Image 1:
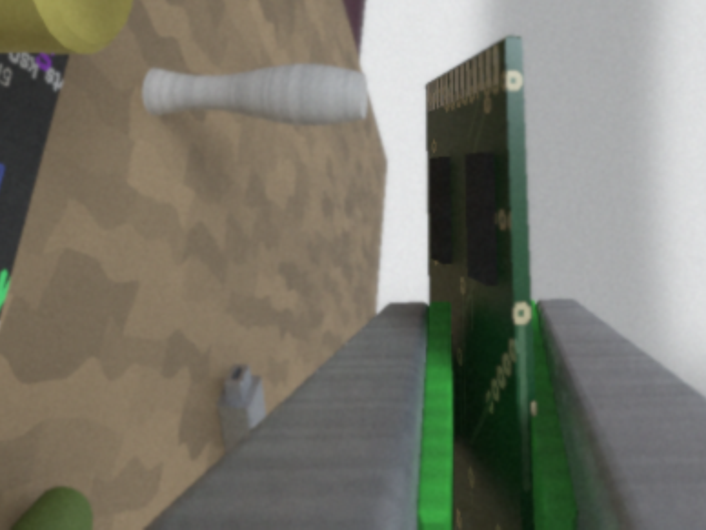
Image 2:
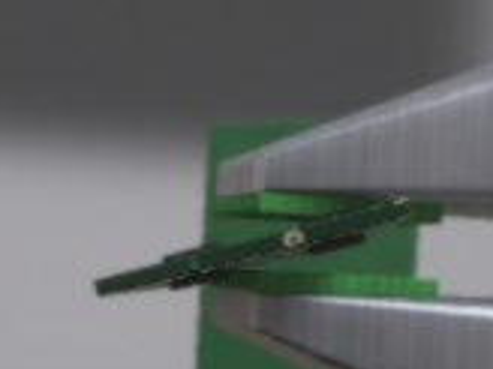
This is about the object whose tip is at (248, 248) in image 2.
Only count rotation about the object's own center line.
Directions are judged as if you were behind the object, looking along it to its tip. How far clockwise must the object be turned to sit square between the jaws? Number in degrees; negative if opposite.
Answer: -17
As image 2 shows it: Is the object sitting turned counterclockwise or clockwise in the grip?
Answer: counterclockwise
